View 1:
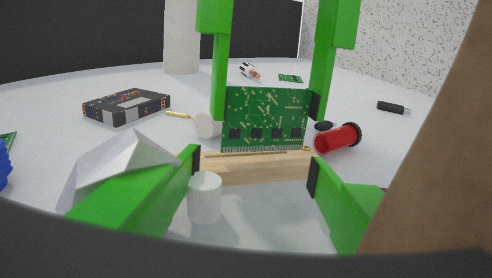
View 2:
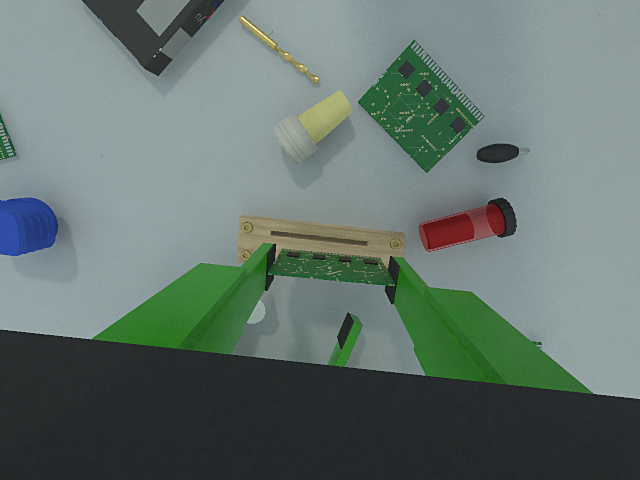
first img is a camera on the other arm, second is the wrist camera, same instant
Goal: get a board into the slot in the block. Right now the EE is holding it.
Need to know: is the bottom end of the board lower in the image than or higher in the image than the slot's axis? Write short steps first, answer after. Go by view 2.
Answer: Leading end at [330, 254], slot at [319, 238]
Gap along the axis ≈ 5.8 mm
Pushed straight in, it lands at [331, 251]
Its miss has a component of 12.8 px toward the bottom of the picture
Scale that way ≈ 1.62 px/mm
Offset = 12.8 / 1.62 = 7.9 mm
Answer: Lower

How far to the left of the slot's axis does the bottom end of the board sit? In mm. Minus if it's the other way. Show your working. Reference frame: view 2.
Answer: Leading end at [330, 254], slot at [319, 238]
Gap along the axis ≈ 5.8 mm
Pushed straight in, it lands at [331, 251]
Its miss has a component of 12.1 px right
Scale that way ≈ 1.66 px/mm
Offset = 12.1 / 1.66 = 7.3 mm
Answer: -7.3

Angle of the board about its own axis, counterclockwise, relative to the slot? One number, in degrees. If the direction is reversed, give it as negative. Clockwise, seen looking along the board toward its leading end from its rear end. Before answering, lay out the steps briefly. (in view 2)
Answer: Across its leading end, its midline runs from [283, 249] to [378, 258]
Matched to the slot, that would run from [283, 249] to [378, 259]
So it's rolled about 1° counterclockwise
Answer: +1
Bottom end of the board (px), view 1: [263, 150]
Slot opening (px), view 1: [247, 154]
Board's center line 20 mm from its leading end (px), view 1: [266, 122]
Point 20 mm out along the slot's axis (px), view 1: [250, 127]
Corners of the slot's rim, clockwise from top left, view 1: [204, 155], [286, 151], [287, 153], [205, 157]
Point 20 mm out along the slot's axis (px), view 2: [316, 246]
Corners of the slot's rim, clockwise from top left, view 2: [271, 230], [368, 241], [367, 246], [270, 235]
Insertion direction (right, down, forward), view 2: [0.06, -0.22, 0.97]
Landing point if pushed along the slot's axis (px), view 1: [262, 158]
